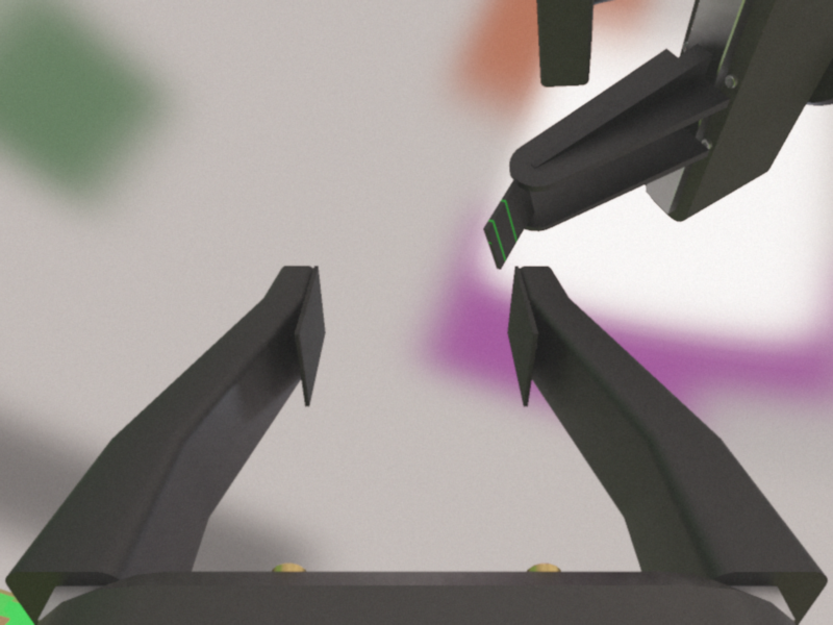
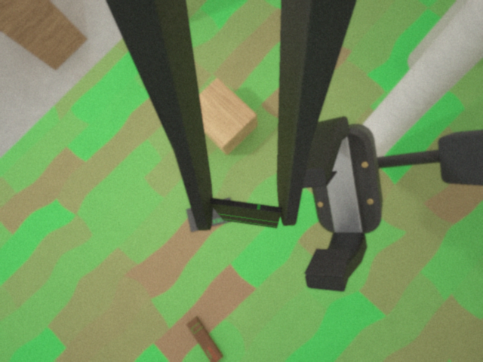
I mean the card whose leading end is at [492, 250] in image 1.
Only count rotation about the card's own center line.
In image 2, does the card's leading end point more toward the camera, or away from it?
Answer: away
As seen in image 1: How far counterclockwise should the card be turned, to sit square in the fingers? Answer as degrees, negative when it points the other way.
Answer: -12
